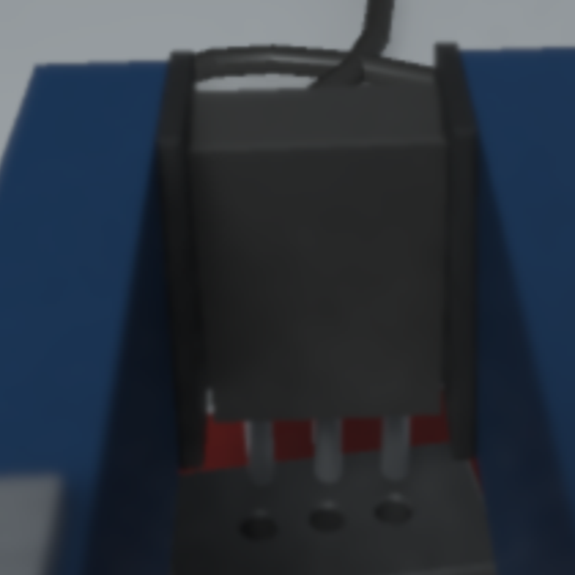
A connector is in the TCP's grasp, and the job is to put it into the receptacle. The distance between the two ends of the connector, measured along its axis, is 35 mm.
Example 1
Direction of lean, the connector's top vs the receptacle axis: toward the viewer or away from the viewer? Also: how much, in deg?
9 degrees toward
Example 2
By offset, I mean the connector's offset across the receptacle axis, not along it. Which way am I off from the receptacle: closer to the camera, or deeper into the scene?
Deeper into the scene.
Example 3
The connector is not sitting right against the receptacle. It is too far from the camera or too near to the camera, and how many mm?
Too far from the camera, by 4 mm.
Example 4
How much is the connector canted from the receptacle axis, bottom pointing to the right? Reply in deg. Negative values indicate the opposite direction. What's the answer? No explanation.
+2
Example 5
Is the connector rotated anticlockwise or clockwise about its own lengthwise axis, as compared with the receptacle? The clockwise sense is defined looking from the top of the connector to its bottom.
Clockwise
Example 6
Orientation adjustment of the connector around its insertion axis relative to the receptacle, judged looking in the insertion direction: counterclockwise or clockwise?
counterclockwise
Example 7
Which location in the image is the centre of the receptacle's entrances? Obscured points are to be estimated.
(326, 517)
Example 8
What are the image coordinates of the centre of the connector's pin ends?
(328, 472)
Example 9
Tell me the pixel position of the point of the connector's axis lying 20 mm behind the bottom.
(322, 284)
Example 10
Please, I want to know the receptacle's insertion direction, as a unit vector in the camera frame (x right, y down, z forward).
[-0.03, 0.86, 0.51]
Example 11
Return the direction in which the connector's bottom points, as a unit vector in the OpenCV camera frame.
[0.01, 0.77, 0.64]
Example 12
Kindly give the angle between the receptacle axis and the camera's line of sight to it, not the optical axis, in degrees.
47
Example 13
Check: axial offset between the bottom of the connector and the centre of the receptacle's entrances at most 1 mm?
Yes
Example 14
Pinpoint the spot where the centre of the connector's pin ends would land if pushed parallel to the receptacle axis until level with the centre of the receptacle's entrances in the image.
(328, 478)
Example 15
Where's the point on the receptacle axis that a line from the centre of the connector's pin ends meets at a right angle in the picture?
(326, 511)
